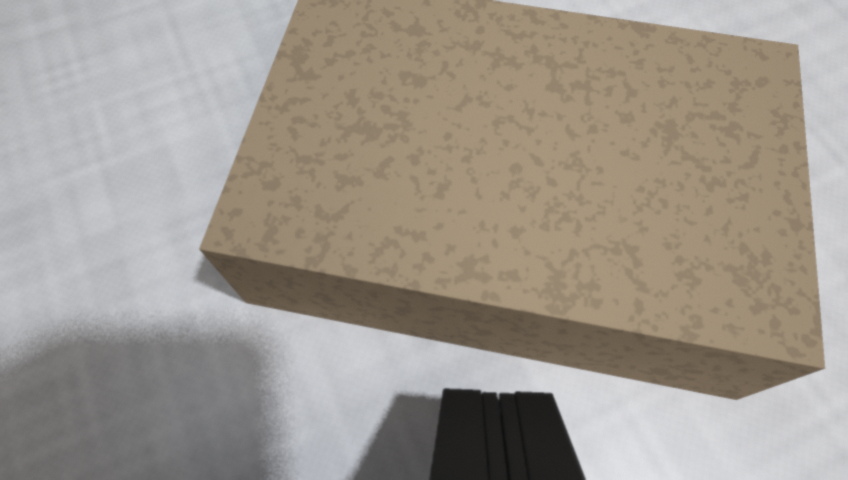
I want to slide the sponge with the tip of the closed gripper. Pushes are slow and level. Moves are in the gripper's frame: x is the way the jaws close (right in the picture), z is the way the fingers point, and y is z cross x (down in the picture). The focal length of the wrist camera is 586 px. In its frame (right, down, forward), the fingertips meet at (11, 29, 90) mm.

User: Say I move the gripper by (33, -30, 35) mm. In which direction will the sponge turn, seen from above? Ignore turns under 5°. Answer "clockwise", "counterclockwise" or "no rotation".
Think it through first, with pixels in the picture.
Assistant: The push goes from (494, 427) to (671, 177).
In the picture, it goes mostly up.
The center of mass is at (513, 178). Projected to the push's height, it's at (516, 165).
The push's line passes right of the center of mass.
Pushing up, right of the center of mass, turns it counterclockwise.
Answer: counterclockwise

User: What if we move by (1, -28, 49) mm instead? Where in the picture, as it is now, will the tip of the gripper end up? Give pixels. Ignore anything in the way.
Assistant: (491, 158)

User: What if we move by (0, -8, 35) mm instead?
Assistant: (484, 272)
